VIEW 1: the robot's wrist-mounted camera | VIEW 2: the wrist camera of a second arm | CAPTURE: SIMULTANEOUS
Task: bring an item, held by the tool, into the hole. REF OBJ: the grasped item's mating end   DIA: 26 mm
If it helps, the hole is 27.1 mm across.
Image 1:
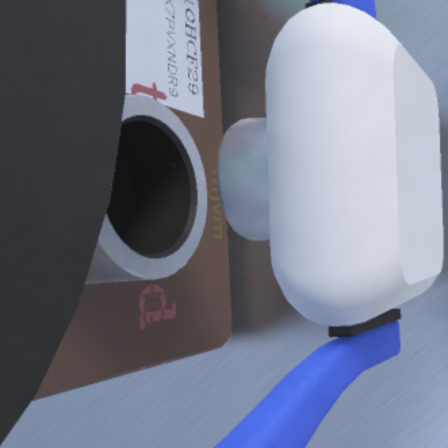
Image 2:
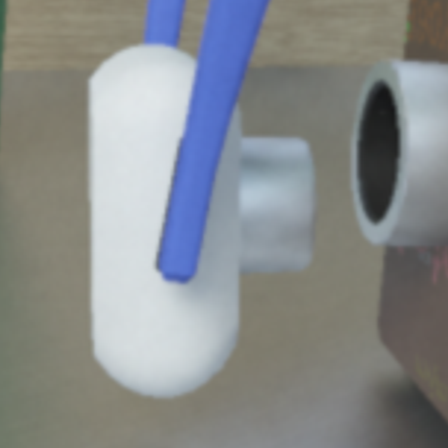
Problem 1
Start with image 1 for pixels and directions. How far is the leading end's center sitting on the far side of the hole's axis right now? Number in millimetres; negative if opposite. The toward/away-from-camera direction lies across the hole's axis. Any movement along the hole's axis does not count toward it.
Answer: 10.6

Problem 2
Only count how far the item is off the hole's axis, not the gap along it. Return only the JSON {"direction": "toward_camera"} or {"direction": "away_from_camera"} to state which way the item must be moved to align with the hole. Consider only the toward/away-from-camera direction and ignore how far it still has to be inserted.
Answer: {"direction": "toward_camera"}

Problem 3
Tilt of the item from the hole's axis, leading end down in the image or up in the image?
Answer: Up

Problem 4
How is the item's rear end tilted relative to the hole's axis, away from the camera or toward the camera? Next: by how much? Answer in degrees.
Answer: Away, 2.8 deg

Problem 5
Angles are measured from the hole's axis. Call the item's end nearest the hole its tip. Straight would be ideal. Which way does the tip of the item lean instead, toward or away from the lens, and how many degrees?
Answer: Toward the lens, 2.8°
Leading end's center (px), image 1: (246, 180)
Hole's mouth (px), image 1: (153, 187)
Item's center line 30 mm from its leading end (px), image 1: (382, 173)
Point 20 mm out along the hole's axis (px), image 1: (245, 178)
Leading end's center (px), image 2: (303, 203)
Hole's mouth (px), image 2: (377, 152)
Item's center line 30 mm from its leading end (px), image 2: (141, 207)
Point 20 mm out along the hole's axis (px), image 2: (276, 148)
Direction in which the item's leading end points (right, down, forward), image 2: [0.93, -0.01, 0.35]
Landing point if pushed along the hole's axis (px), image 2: (374, 205)
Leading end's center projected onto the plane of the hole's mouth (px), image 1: (186, 185)

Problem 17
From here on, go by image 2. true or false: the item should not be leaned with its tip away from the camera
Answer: false

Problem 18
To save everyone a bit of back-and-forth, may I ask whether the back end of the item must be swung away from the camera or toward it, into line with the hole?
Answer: Toward
